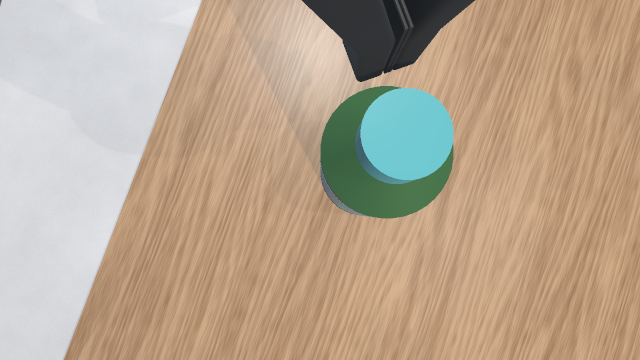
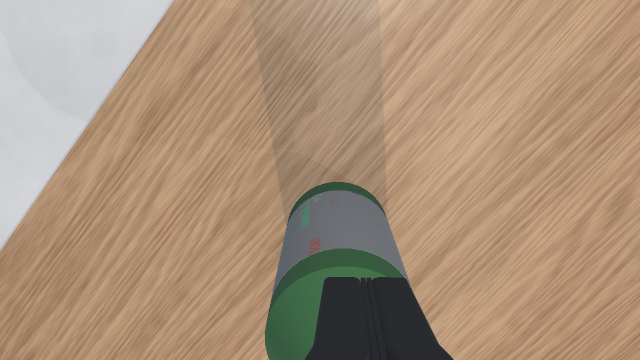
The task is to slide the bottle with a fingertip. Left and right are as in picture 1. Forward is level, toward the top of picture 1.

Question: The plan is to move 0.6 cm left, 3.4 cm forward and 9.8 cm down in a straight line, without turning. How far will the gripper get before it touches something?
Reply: All the way
